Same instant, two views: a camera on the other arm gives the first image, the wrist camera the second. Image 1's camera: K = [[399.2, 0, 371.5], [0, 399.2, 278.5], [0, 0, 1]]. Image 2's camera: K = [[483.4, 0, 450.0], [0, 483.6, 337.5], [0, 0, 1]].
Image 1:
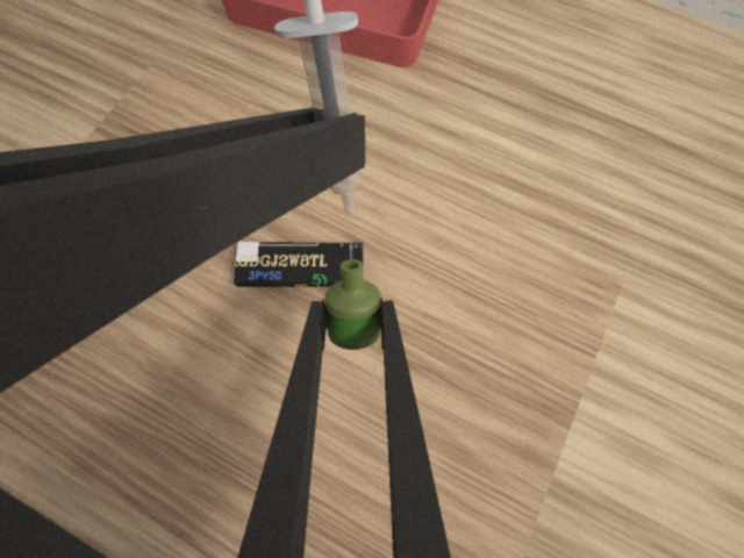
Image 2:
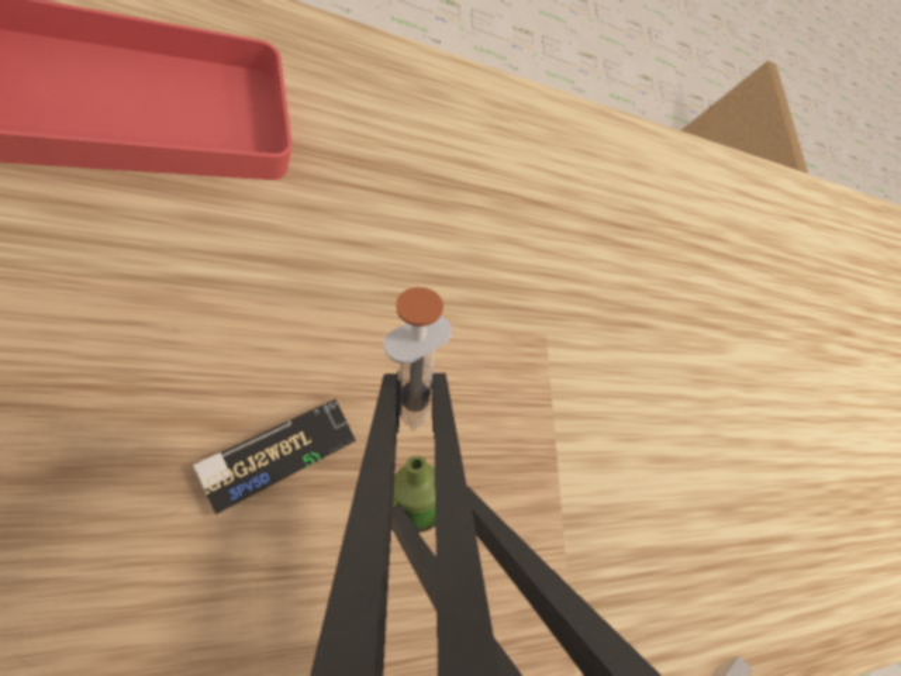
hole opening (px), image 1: (351, 265)
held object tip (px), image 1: (349, 210)
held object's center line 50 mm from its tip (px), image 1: (325, 73)
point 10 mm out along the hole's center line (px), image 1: (351, 244)
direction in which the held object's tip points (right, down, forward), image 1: [0.10, 0.67, 0.74]
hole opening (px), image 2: (416, 464)
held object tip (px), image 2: (413, 427)
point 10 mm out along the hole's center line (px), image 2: (415, 449)
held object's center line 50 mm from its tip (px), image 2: (417, 360)
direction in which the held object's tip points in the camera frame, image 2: [-0.08, 0.59, 0.80]
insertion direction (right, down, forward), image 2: [-0.01, 0.78, 0.63]
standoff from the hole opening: 25 mm
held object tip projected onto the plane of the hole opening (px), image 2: (415, 463)
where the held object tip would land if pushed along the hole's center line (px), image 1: (351, 265)
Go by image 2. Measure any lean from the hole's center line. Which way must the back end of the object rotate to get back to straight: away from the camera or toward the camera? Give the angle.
Away from the camera, 15°
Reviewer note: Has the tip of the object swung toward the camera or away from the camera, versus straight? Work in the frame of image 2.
The tip has swung 15° away from the camera.
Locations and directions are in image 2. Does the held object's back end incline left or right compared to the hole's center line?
right
